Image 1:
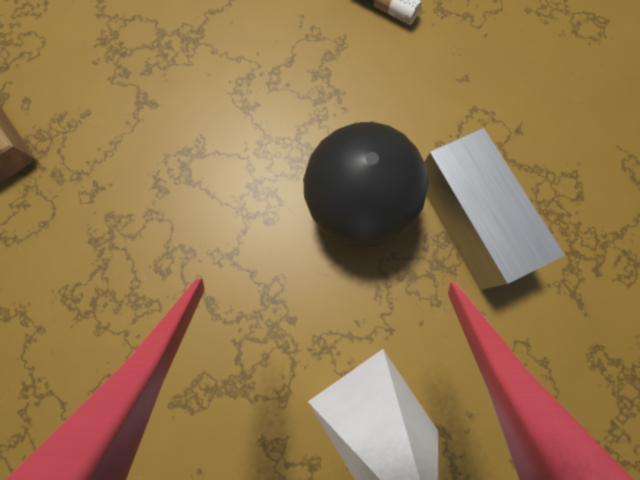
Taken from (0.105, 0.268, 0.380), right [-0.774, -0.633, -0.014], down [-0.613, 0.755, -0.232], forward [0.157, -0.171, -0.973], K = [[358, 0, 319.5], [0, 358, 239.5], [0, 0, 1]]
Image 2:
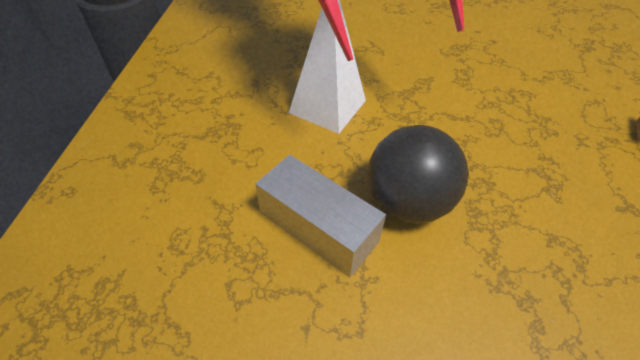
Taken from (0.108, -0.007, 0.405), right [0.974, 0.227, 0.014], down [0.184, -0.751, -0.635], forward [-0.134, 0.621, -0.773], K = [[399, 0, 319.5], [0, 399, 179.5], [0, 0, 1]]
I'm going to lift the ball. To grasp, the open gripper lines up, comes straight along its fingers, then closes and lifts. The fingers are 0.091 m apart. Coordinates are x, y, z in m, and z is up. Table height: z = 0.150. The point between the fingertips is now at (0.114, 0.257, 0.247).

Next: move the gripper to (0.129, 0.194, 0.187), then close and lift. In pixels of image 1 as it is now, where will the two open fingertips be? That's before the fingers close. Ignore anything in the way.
(294, 195) and (454, 197)

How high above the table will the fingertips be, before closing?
0.037 m

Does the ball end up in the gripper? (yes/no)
yes

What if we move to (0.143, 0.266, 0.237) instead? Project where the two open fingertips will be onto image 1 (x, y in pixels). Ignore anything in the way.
(143, 259) and (366, 262)

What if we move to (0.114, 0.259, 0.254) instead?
(193, 287) and (450, 291)

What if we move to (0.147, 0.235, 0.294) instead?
(113, 123) and (451, 126)

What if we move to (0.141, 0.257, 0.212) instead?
(186, 255) and (376, 258)

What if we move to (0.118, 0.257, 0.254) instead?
(189, 275) and (446, 279)

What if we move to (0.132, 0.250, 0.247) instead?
(180, 240) and (418, 243)

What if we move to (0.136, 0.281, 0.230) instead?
(140, 299) and (358, 303)
